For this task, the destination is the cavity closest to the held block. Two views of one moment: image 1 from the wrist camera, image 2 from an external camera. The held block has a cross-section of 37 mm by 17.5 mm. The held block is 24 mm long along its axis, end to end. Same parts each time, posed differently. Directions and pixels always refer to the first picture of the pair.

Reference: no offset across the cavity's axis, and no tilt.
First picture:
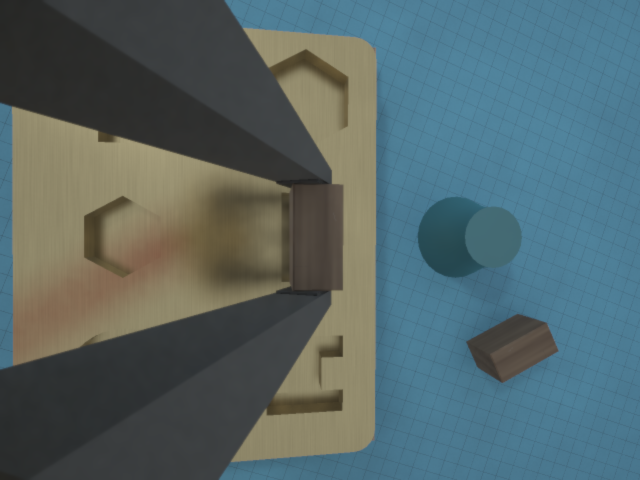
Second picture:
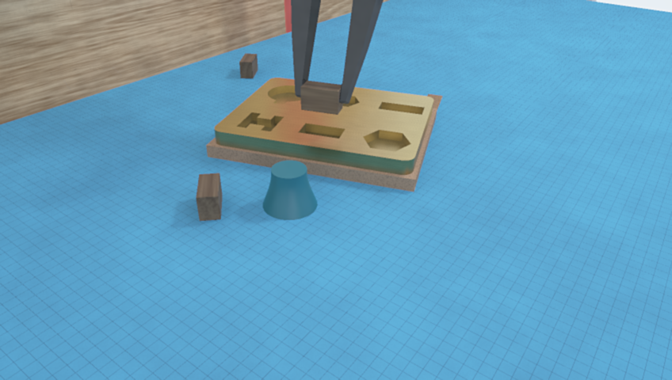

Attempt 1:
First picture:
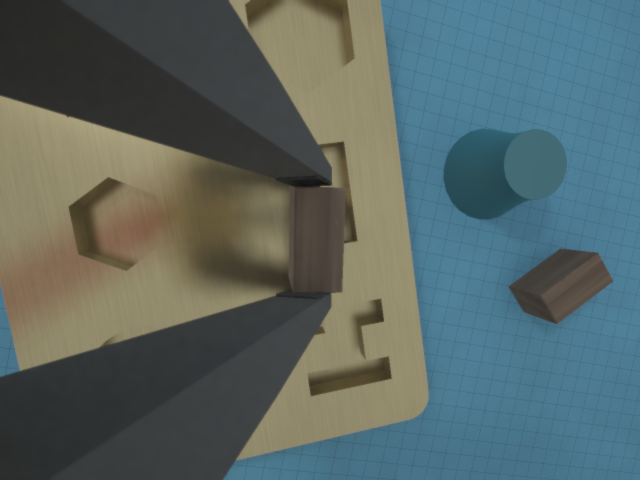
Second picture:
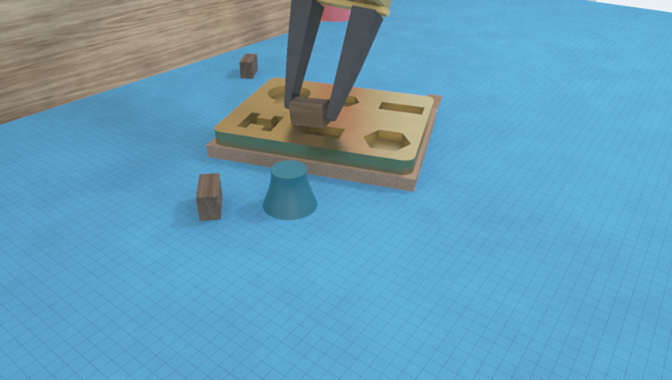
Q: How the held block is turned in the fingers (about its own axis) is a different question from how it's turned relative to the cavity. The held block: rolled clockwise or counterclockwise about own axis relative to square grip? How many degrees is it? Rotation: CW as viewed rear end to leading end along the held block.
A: 0 deg

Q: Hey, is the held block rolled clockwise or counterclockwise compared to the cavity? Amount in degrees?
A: 9 deg clockwise

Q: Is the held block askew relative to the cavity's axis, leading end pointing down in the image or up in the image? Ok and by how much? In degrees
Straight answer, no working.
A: 6 deg up
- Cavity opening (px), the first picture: [324, 195]
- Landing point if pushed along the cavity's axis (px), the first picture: [309, 231]
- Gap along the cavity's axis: 2.1 mm

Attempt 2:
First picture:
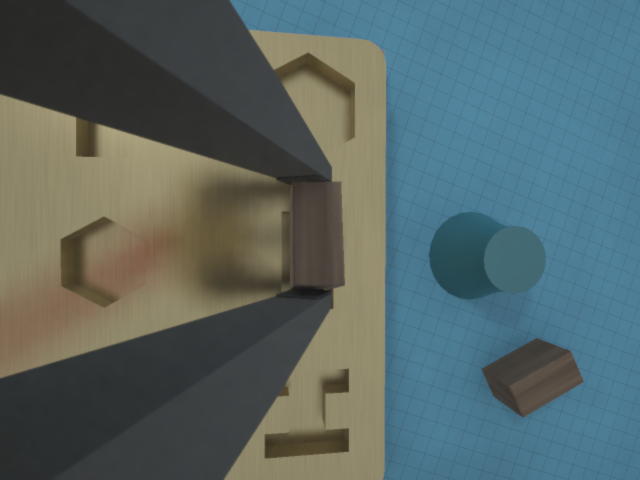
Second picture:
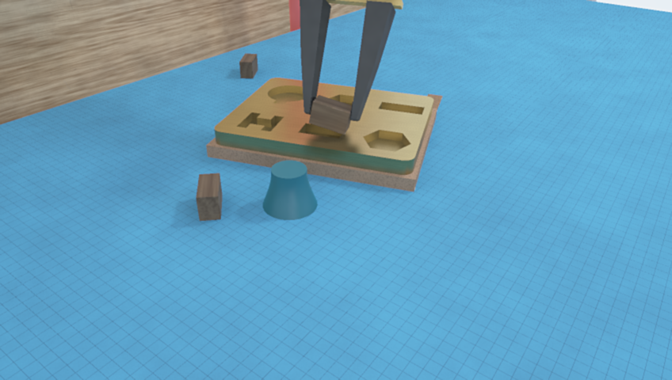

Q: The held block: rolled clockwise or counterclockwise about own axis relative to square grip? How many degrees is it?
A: 0 deg

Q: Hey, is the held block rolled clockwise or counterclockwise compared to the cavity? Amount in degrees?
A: 0 deg

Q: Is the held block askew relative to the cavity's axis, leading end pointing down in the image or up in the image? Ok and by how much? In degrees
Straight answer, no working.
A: 11 deg down
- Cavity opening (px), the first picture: [307, 260]
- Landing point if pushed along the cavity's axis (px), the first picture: [309, 243]
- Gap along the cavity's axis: 7.0 mm

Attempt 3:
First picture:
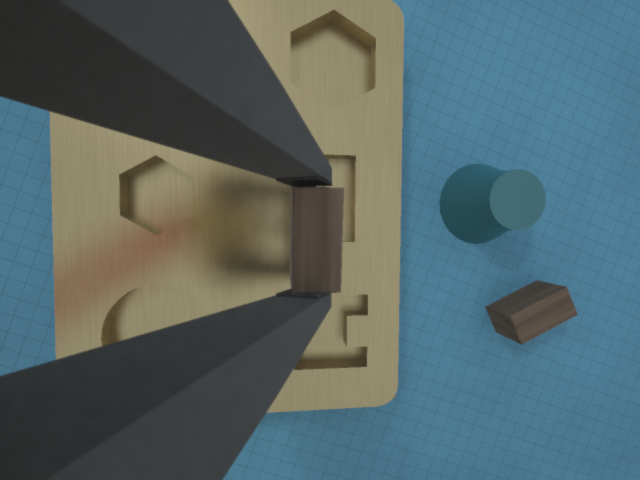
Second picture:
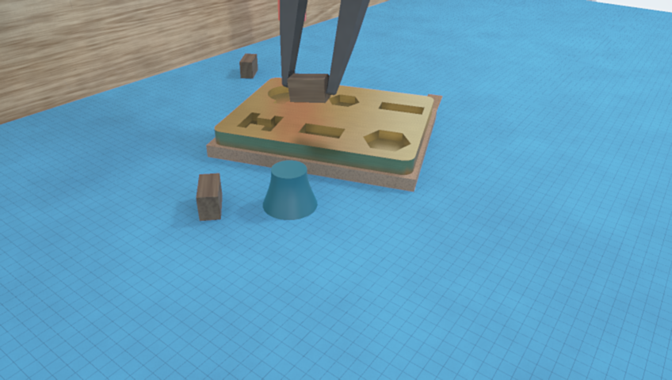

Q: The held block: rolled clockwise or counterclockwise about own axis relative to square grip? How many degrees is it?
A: 0 deg

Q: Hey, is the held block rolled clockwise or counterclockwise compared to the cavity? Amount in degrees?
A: 0 deg

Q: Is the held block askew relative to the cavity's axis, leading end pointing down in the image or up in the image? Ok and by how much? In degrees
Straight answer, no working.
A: 6 deg up
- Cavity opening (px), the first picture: [332, 198]
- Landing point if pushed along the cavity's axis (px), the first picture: [306, 231]
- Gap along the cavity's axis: 25.8 mm

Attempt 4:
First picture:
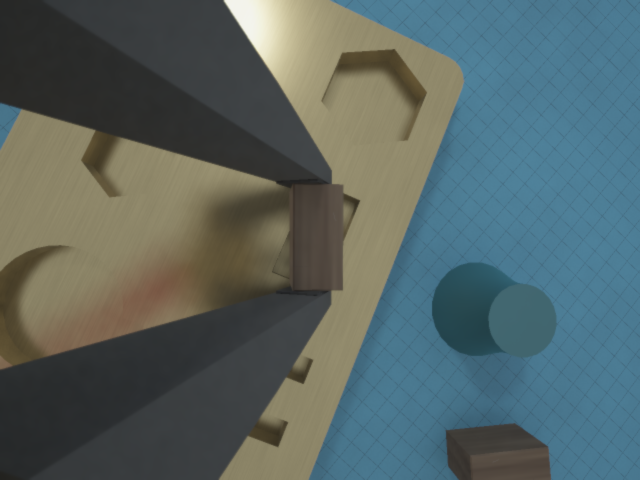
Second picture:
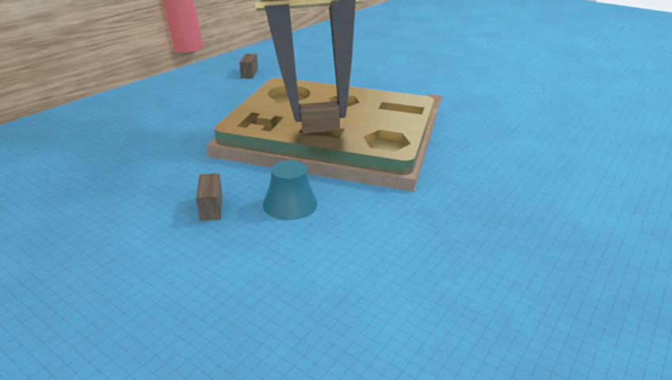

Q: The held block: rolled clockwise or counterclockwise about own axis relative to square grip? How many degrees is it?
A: 0 deg

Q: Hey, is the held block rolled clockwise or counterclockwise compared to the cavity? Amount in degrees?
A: 23 deg counterclockwise

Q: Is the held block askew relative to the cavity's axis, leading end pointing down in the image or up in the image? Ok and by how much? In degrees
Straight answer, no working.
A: 4 deg up
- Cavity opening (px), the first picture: [316, 235]
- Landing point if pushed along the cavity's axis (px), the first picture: [310, 237]
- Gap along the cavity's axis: 1.6 mm

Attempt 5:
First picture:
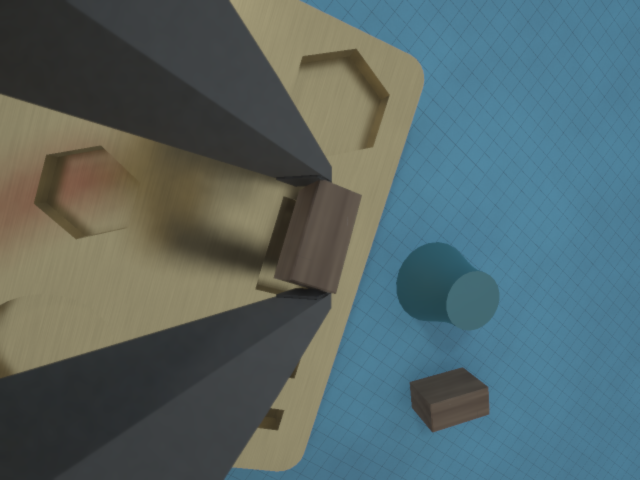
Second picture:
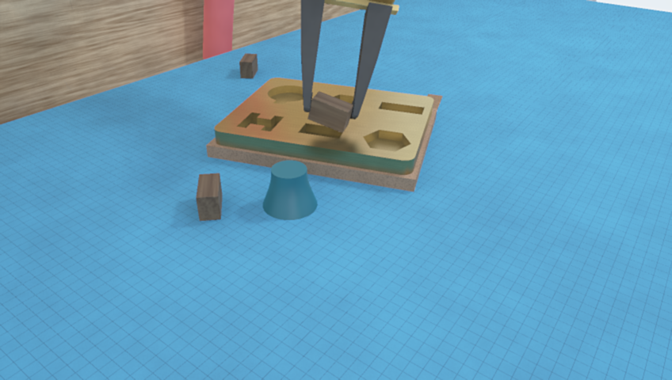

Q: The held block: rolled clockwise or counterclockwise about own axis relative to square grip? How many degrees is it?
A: 18 deg clockwise

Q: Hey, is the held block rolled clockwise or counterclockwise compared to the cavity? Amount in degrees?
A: 2 deg clockwise

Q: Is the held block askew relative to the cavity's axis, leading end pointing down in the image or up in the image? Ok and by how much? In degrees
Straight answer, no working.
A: 12 deg down
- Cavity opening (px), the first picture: [293, 250]
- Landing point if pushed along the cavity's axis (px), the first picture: [301, 236]
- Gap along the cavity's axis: 10.5 mm
